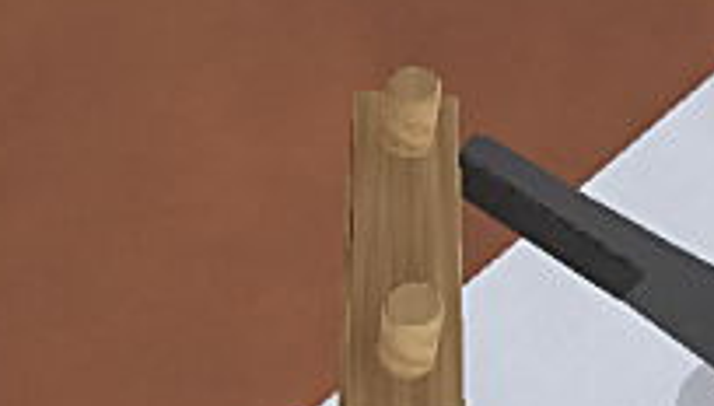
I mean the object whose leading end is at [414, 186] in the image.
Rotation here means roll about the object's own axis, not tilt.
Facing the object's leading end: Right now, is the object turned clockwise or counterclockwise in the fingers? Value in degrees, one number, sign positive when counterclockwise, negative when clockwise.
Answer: 26
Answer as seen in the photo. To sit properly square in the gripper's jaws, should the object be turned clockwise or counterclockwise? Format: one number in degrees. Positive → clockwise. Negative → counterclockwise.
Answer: 26
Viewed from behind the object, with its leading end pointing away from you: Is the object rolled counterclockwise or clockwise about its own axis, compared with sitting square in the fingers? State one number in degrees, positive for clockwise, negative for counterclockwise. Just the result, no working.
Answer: 26
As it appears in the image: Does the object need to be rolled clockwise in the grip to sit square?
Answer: yes
